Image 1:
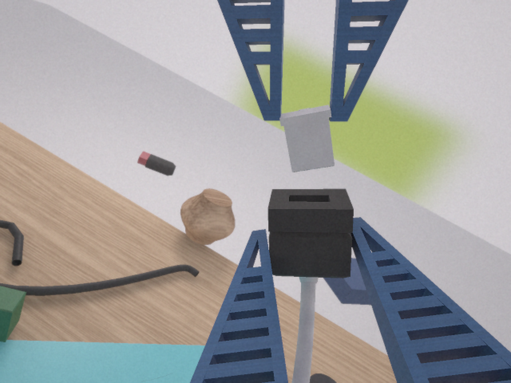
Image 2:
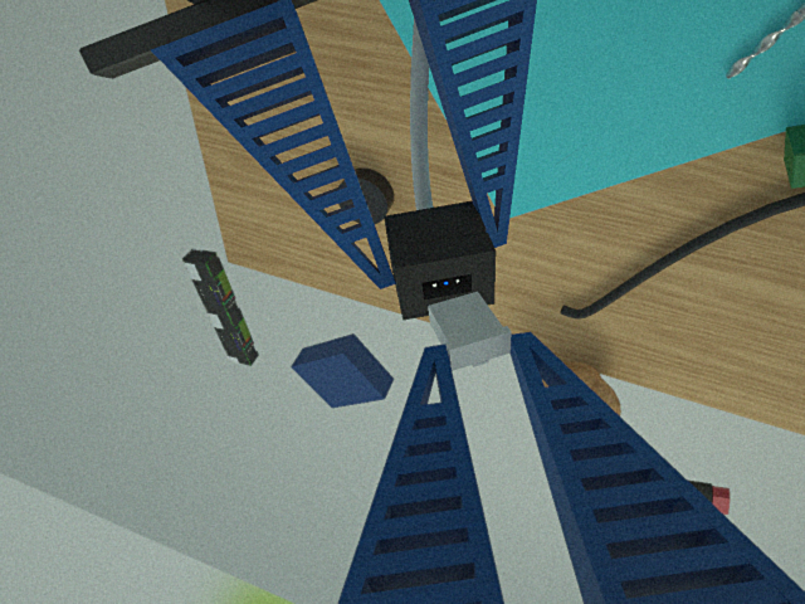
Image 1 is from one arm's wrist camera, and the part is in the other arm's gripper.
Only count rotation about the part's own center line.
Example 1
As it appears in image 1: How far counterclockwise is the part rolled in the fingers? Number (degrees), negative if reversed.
1

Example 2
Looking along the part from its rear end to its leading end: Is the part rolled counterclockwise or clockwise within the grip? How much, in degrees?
Counterclockwise, 1 degree
